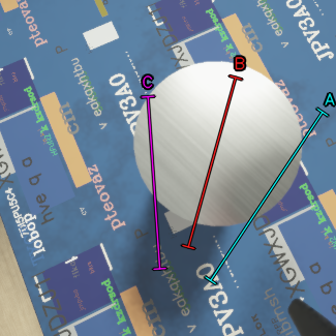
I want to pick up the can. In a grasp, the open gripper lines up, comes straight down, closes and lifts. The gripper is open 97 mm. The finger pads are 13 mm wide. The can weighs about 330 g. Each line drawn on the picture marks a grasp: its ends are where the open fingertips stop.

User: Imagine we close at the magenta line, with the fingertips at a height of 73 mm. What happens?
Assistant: It slips out as the fingers close.
